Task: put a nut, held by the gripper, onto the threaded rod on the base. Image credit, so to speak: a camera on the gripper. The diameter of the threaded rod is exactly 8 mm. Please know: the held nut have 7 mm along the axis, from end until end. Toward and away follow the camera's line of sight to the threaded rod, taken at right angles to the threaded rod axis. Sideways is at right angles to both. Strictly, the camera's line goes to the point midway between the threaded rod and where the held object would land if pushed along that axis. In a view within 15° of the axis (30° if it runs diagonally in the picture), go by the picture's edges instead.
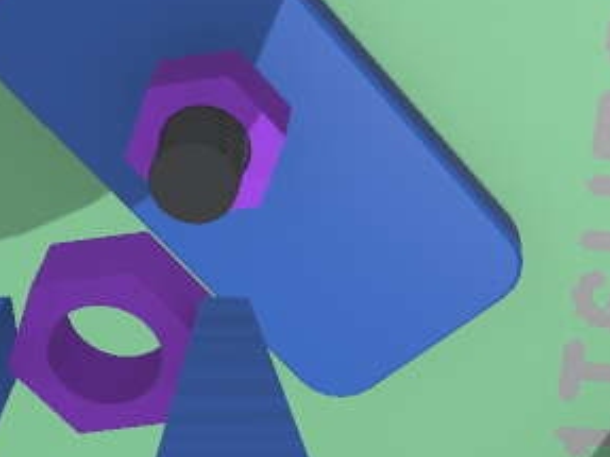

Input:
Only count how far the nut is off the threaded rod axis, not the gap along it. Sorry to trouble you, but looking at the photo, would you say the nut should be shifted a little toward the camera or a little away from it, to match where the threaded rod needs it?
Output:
toward
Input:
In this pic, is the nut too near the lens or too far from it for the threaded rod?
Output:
Too far
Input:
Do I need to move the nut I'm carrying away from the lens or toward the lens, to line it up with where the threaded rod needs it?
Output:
I need to move it toward the lens.
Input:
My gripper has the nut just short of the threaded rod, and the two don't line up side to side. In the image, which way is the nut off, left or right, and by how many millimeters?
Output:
Left, 2.1 mm
